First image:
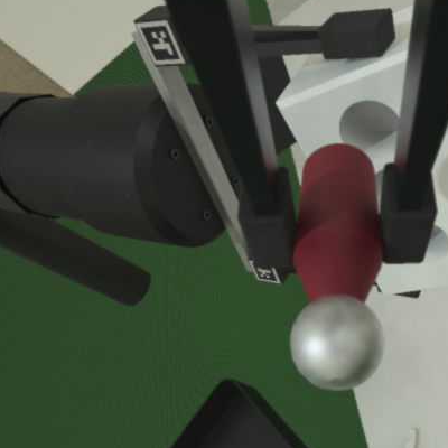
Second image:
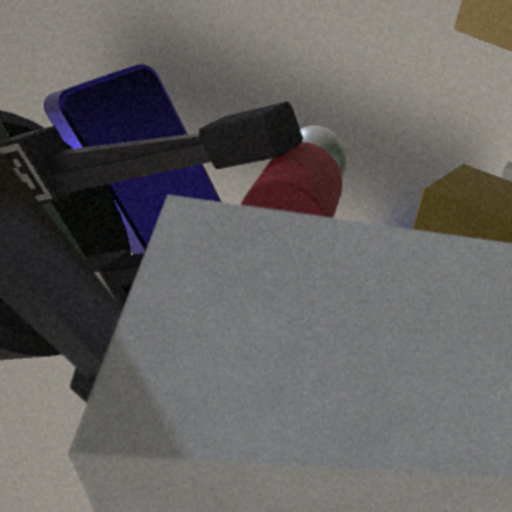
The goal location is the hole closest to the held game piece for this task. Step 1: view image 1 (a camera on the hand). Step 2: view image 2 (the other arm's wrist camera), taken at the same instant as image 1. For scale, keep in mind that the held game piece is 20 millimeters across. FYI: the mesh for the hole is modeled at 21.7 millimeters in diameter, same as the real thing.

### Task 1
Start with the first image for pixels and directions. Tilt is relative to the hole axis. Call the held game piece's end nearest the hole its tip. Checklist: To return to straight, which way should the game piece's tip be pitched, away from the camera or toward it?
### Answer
The tip should be pitched 5° toward the camera.

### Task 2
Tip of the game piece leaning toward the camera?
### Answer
No

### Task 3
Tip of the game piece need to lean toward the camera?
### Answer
Yes

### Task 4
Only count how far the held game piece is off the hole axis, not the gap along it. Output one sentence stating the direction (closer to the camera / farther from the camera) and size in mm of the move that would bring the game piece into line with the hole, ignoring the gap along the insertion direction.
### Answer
Move it 4.8 mm farther from the camera.

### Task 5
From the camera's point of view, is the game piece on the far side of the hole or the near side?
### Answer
The near side

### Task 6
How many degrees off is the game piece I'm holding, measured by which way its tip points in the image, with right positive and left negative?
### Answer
-13°

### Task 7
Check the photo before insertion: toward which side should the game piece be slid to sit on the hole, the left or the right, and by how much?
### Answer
The right, 3.9 mm

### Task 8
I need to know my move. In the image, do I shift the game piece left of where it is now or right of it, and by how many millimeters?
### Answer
Right of it, 3.9 mm
